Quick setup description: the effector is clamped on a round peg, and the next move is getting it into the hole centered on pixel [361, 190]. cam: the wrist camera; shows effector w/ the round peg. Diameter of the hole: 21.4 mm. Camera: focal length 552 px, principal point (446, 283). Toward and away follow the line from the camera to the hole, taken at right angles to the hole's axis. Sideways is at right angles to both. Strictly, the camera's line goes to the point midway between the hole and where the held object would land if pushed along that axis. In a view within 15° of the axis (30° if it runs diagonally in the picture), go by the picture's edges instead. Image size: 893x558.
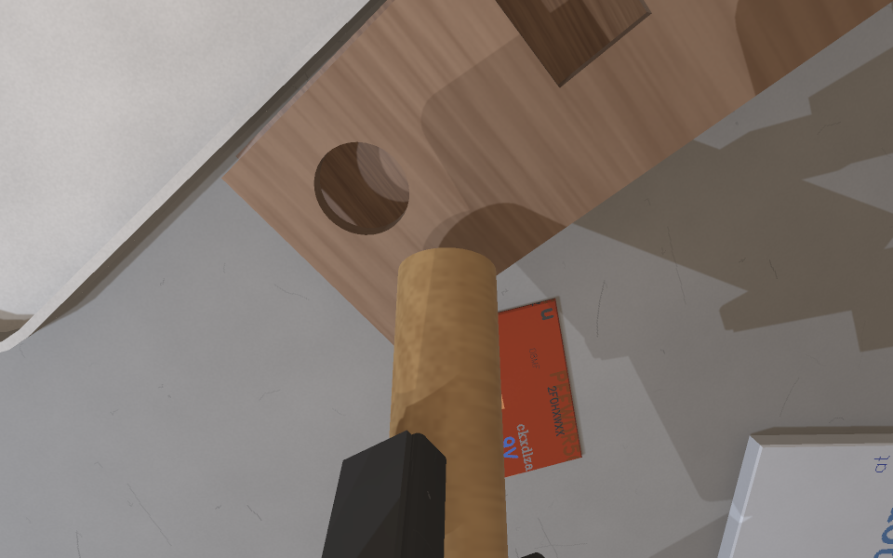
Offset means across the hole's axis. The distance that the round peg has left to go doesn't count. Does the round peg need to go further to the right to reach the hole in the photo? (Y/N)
N

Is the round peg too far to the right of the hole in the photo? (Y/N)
Y

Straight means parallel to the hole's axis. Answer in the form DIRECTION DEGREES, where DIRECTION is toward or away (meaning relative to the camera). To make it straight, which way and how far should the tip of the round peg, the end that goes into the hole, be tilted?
away 29.7

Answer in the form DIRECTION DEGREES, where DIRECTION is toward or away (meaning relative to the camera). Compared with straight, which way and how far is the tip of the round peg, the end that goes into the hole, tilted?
toward 29.7

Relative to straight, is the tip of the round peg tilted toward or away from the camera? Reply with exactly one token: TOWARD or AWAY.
TOWARD

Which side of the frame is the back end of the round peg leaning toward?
Right

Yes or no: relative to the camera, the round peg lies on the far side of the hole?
Yes

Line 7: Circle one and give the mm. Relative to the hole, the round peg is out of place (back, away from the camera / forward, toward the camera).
Back, away from the camera, 5.7 mm
